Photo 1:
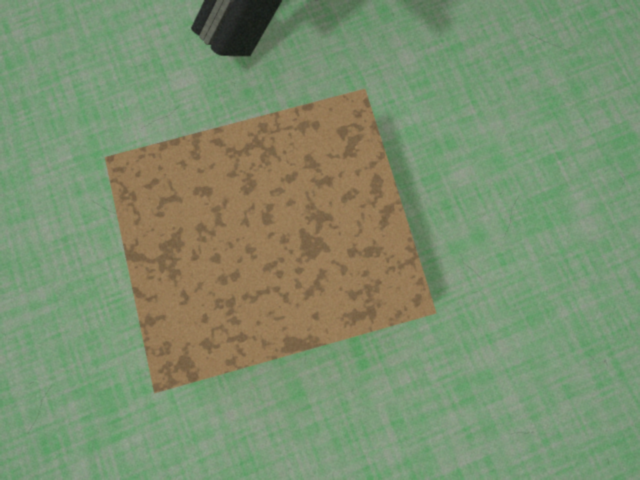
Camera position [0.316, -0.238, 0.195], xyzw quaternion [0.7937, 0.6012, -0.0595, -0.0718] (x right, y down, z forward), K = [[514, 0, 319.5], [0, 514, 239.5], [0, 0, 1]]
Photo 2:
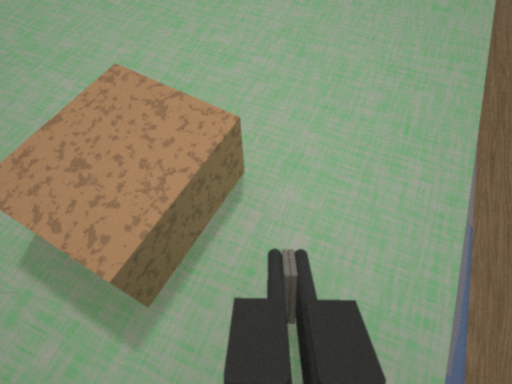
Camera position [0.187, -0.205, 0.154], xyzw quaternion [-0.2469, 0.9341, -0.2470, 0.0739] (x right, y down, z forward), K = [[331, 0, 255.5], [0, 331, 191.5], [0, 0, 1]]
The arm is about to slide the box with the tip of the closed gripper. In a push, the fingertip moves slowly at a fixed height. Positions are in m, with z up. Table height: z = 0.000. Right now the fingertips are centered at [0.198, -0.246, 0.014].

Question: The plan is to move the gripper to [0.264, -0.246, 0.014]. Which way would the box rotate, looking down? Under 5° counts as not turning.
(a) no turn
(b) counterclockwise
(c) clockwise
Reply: a

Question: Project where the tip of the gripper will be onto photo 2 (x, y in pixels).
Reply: [165, 204]

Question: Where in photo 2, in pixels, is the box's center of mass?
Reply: [130, 179]

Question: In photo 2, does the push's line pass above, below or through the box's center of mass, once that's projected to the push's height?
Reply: Through it
